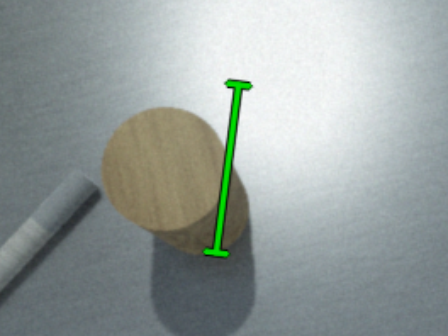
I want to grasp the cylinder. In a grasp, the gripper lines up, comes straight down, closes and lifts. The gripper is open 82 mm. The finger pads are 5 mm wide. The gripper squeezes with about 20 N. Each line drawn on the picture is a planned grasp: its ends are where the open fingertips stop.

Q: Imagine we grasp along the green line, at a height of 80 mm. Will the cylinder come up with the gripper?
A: No
